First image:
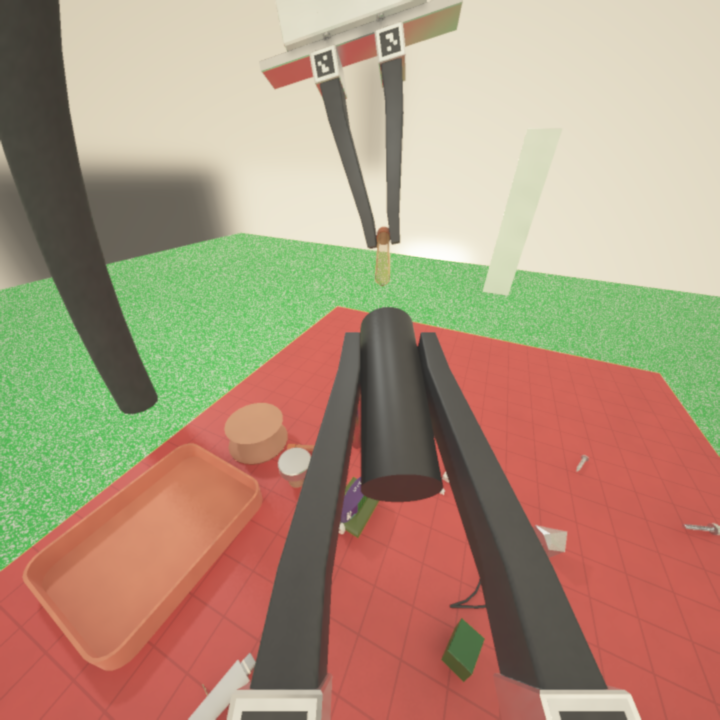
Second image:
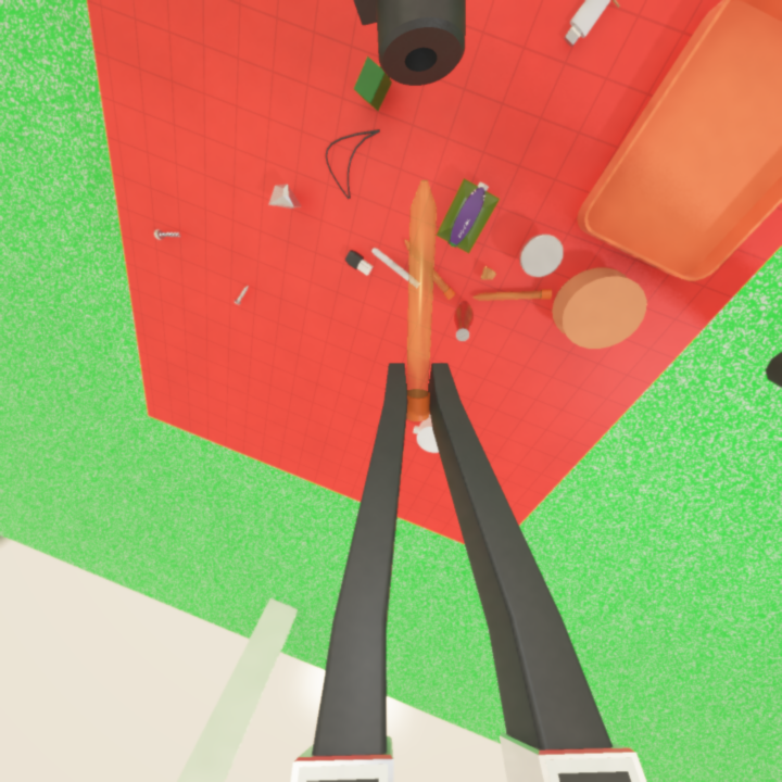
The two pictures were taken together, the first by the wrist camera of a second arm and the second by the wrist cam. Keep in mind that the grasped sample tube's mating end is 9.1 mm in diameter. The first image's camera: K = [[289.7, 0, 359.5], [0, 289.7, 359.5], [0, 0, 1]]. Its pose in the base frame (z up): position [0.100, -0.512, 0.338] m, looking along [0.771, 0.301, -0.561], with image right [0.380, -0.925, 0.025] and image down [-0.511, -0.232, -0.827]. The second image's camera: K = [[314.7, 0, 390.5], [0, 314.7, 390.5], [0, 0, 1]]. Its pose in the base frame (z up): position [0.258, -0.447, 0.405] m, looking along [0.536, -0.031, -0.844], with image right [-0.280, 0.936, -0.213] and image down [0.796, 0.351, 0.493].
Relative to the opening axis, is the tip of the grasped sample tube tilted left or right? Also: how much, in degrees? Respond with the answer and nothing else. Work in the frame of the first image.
left, 3°
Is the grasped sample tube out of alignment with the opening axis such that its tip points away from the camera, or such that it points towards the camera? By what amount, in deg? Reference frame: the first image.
towards, 6°
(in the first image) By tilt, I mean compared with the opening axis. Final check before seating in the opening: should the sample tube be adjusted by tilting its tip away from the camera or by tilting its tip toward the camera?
It should be adjusted by tilting its tip 6° away from the camera.
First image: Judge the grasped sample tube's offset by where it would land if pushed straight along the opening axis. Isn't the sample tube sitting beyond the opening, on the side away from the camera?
No
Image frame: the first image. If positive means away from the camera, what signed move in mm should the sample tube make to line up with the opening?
+2.5 mm
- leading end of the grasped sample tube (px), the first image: (382, 284)
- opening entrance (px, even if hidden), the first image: (386, 326)
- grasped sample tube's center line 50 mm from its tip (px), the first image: (383, 251)
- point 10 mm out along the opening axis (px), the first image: (385, 313)
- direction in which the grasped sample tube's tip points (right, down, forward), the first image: [-0.07, 0.67, -0.74]
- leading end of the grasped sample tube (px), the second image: (424, 180)
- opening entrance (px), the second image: (420, 60)
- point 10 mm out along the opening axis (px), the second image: (421, 99)
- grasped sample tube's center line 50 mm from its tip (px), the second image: (419, 332)
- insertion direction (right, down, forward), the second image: [-0.05, -0.96, -0.27]
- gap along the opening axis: 33.4 mm
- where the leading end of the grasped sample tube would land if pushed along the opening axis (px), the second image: (422, 53)
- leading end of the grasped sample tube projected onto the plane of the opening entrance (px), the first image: (385, 322)
